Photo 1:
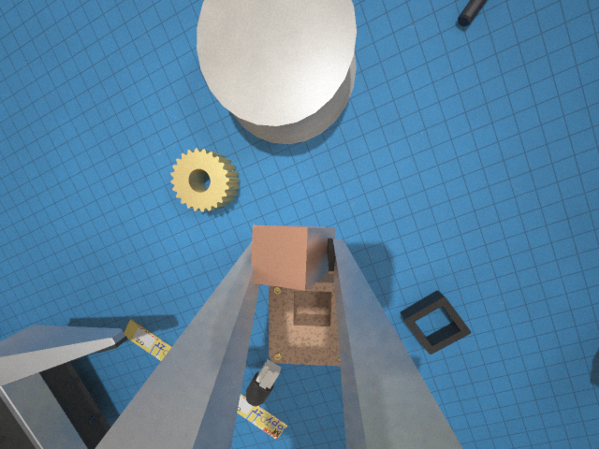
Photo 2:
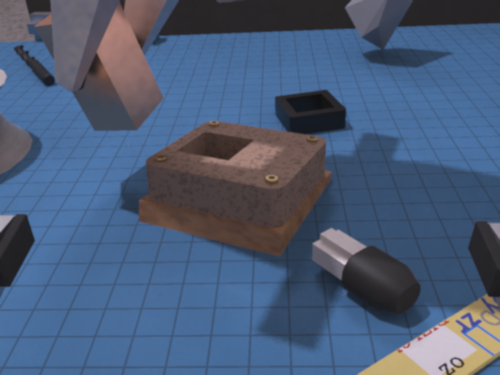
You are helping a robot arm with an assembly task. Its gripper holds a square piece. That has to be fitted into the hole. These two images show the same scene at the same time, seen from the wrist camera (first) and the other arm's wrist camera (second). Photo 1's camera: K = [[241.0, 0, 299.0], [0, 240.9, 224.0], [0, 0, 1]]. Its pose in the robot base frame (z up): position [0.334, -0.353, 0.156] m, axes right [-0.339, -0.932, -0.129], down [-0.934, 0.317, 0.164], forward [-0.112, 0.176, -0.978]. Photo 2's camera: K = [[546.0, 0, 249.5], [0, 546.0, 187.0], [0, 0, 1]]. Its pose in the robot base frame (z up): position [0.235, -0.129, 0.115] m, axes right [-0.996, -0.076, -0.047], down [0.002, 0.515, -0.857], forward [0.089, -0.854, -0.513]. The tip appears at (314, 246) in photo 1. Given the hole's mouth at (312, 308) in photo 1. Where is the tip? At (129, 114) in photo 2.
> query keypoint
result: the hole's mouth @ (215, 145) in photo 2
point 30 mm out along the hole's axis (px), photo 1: (313, 340)
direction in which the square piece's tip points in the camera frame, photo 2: [0.29, 0.74, 0.60]
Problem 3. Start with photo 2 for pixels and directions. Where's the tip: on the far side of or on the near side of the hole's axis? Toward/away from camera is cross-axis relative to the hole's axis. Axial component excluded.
far side
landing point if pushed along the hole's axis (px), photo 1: (314, 243)
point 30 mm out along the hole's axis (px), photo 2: (212, 69)
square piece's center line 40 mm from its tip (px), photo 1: (285, 254)
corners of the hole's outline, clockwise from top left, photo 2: (175, 150), (204, 131), (254, 139), (228, 160)
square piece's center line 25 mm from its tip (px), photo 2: (102, 61)
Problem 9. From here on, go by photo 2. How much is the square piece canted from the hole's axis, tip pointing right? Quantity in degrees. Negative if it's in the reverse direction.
18.1
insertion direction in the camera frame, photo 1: [0.04, -0.17, 0.99]
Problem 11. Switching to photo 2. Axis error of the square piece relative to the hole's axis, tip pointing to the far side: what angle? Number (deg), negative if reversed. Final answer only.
10.2
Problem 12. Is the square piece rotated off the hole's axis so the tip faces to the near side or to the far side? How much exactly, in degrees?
far side, 10.2°
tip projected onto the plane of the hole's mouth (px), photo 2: (131, 130)
